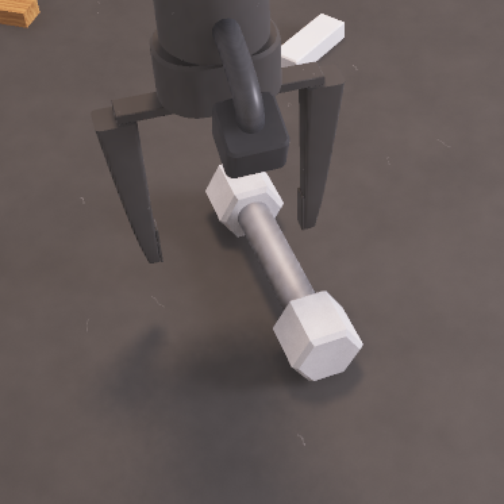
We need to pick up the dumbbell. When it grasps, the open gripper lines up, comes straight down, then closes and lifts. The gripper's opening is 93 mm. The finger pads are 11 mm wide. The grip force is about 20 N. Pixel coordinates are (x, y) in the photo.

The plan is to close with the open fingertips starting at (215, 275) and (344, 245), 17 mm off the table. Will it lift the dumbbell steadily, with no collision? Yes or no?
Yes
